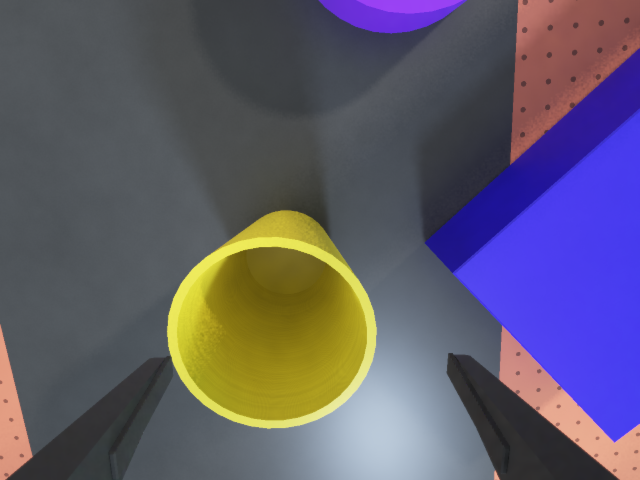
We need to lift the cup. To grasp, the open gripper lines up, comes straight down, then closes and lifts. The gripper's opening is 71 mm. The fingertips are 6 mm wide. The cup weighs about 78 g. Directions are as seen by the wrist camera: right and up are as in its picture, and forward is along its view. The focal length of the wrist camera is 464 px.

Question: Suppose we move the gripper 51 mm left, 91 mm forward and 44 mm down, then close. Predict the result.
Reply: The fingers miss it, and close on air.
